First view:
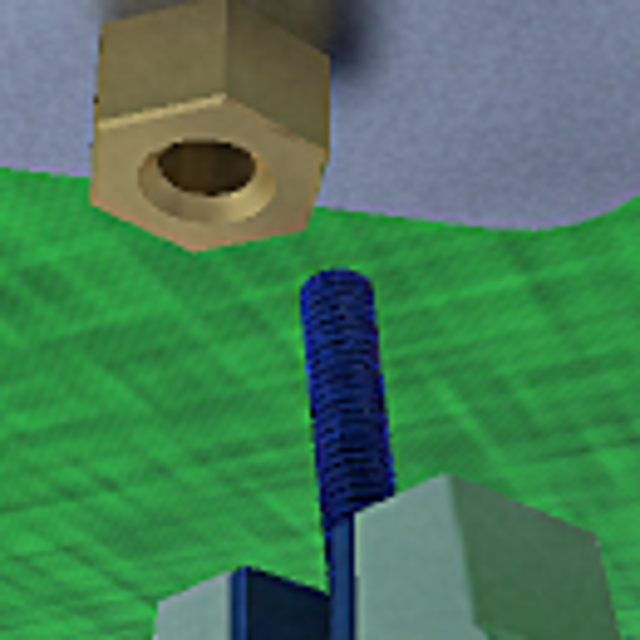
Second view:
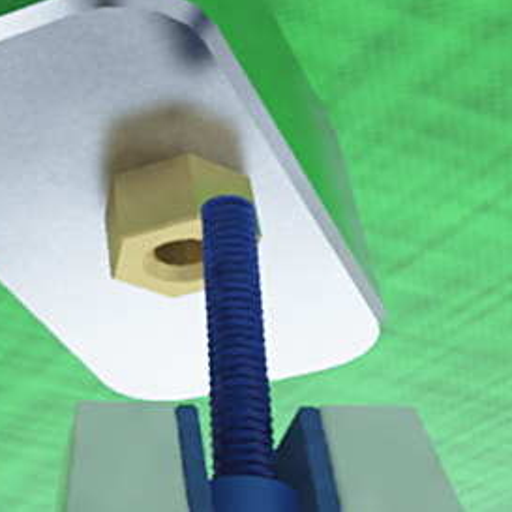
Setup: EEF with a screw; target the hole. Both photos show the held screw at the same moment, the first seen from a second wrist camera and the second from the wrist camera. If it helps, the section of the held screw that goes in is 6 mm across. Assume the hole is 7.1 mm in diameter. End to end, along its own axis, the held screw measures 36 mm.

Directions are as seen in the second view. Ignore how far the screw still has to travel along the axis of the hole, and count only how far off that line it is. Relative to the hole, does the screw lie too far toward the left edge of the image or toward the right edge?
It lies too far toward the right edge.
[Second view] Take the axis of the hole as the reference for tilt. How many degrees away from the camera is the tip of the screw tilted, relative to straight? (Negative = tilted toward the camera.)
3°
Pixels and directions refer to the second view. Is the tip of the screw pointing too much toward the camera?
No
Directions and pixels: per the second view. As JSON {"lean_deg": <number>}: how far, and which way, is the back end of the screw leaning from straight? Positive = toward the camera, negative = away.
{"lean_deg": 3}
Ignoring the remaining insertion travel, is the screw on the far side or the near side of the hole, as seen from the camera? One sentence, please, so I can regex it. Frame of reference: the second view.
It is on the near side.
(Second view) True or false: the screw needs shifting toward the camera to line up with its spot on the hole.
False
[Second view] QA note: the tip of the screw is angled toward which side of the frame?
Right
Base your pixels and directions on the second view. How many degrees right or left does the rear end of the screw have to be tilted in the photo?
6° right.
